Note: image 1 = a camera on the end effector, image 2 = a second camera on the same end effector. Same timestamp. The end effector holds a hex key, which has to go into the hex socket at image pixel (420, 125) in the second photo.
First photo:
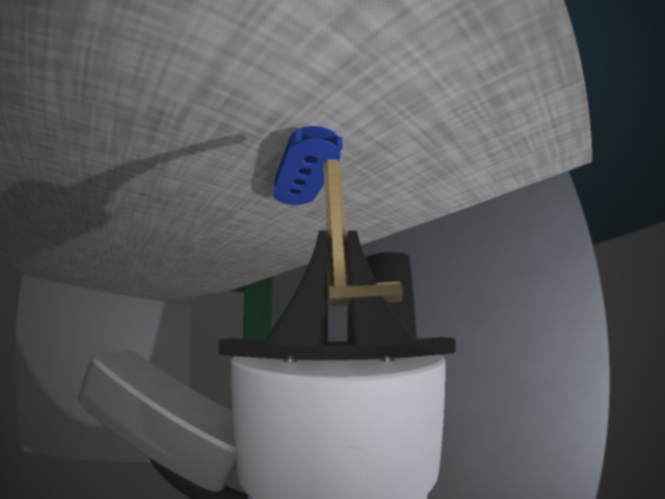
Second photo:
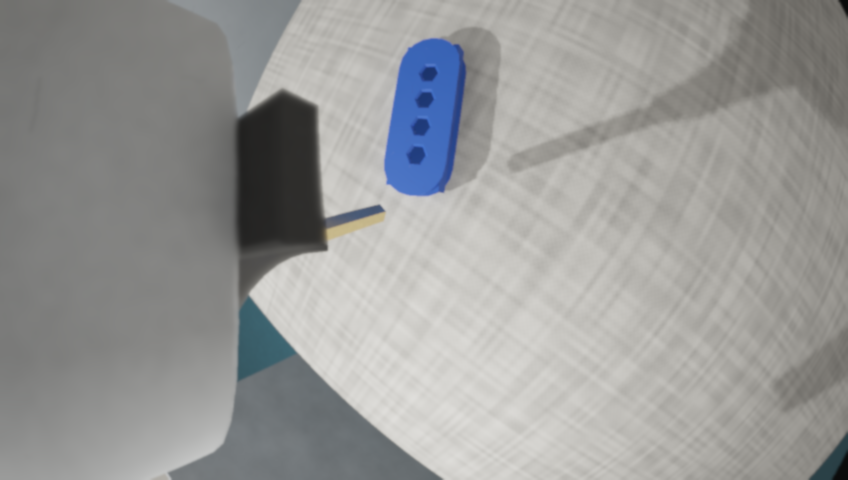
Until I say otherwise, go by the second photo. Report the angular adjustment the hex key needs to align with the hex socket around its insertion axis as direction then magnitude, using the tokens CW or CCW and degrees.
CW 20
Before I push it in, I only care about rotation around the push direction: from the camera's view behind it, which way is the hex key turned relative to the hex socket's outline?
Counterclockwise
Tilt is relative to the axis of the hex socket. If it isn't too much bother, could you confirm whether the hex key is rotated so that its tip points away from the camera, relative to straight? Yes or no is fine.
Yes
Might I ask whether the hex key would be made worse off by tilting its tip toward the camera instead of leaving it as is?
No
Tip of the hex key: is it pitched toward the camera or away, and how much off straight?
Away, 3°
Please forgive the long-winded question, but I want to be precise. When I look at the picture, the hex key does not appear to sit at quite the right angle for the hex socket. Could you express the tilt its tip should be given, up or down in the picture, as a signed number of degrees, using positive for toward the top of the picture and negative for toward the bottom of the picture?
-8°
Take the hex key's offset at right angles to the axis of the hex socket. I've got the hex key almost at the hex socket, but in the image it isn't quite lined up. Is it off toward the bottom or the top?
bottom
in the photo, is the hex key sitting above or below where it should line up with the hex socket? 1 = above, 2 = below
2
